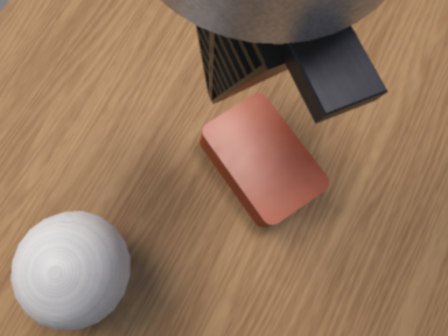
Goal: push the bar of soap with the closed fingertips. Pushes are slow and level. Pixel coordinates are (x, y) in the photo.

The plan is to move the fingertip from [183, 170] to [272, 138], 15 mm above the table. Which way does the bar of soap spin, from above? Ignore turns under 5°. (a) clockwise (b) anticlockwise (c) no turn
a
